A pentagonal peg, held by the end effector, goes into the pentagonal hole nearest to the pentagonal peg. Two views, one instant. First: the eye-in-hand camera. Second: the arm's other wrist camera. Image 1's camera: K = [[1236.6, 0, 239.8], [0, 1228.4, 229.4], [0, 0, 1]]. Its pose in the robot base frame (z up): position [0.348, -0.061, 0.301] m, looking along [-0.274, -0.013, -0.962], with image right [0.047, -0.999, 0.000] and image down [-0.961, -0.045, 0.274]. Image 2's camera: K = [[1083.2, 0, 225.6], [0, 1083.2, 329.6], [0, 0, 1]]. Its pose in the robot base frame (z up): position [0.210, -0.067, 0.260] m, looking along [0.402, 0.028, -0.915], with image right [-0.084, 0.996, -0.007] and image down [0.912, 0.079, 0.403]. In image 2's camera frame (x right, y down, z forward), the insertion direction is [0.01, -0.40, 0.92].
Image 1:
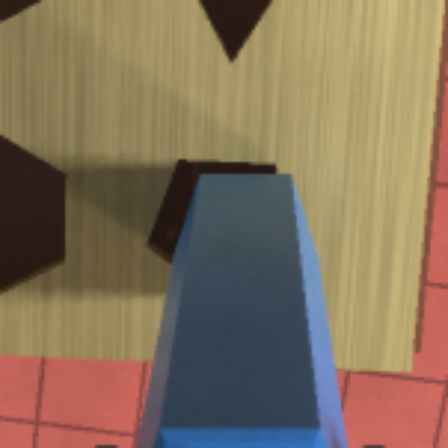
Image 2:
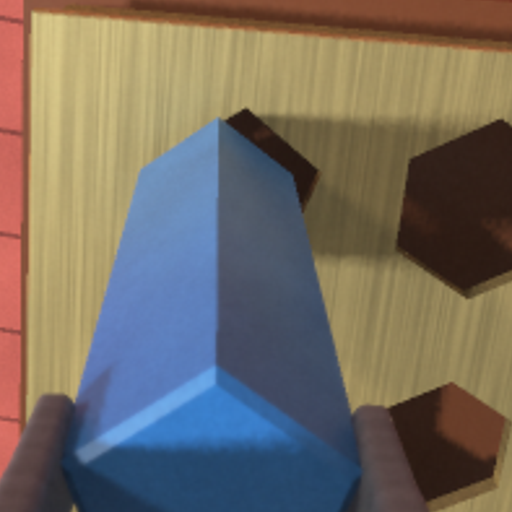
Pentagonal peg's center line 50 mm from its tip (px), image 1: (244, 314)
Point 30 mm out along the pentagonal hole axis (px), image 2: (239, 238)

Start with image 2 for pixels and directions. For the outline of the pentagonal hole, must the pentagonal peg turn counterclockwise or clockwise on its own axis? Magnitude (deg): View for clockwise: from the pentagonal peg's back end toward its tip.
Clockwise, 3°

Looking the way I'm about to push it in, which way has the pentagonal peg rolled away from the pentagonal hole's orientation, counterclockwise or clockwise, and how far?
Counterclockwise, 3°.

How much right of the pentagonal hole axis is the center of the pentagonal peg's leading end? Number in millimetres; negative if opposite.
-4.7
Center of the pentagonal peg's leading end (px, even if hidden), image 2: (215, 194)
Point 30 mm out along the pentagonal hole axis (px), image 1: (222, 266)

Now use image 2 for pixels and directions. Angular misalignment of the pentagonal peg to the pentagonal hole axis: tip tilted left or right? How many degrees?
Left, 1°
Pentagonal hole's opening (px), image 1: (224, 225)
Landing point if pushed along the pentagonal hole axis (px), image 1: (245, 226)
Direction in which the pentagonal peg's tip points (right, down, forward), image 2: [0.00, -0.38, 0.92]
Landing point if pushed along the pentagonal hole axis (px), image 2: (216, 189)

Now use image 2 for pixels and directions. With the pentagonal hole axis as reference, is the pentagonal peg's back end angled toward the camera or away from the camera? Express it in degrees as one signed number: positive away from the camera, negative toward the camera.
-1

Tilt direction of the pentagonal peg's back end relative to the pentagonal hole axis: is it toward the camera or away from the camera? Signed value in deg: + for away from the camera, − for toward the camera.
-1
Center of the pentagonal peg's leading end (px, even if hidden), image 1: (245, 231)
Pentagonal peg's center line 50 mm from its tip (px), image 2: (214, 275)
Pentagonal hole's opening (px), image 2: (238, 191)
